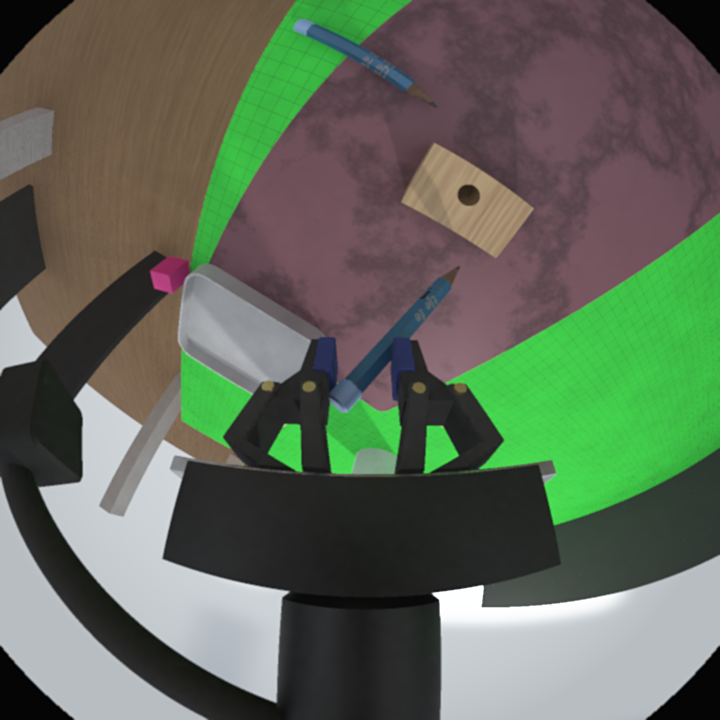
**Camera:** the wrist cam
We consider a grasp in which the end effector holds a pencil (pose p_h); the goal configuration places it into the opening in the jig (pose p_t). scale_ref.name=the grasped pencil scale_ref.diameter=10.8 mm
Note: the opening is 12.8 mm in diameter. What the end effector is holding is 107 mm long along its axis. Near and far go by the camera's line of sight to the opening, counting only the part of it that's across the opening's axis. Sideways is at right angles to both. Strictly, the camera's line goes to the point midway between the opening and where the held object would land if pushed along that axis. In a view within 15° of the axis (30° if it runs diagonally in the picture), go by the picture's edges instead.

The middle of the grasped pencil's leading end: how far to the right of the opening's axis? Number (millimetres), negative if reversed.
-19.6
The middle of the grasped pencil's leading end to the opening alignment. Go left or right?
right
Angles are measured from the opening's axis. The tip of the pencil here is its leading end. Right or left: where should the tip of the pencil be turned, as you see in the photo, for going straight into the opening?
left
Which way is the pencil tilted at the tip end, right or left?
Right
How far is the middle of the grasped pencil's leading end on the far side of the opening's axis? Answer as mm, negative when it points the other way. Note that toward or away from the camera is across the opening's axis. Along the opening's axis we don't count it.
36.7
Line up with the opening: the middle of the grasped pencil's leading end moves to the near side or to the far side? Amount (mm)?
36.7 mm to the near side
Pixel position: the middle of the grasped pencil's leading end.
(459, 266)
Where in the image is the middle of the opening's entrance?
(468, 195)
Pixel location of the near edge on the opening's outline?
(464, 184)
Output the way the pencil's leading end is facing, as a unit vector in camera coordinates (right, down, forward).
[0.63, -0.68, 0.38]
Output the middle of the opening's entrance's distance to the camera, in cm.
16.7 cm
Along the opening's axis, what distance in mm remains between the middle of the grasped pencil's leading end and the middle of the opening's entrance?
Unclear from nearly end-on: roughly 0 to 13 mm. A look from the side would help.
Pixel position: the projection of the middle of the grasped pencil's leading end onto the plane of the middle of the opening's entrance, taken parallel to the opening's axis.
(458, 261)
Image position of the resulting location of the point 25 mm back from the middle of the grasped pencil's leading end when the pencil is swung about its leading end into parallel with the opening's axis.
(463, 287)
